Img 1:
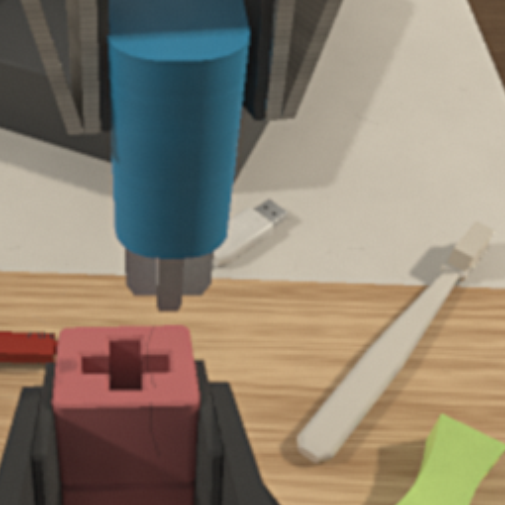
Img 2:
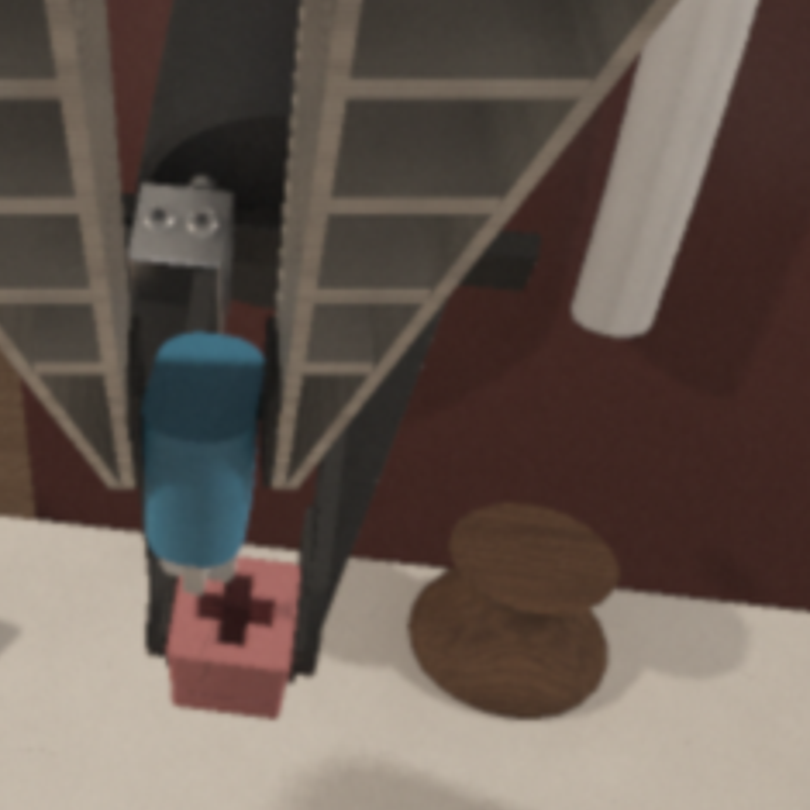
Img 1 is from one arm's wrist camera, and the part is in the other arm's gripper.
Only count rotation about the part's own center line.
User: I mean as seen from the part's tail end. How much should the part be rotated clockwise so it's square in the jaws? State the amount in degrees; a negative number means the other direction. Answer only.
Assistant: -9
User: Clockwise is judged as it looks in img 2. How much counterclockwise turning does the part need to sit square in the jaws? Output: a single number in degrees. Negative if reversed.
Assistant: 9
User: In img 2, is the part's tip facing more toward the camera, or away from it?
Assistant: away
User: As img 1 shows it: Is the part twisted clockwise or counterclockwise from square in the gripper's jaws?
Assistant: clockwise
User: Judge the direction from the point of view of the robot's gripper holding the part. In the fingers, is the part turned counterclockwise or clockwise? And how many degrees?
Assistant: 9 deg clockwise
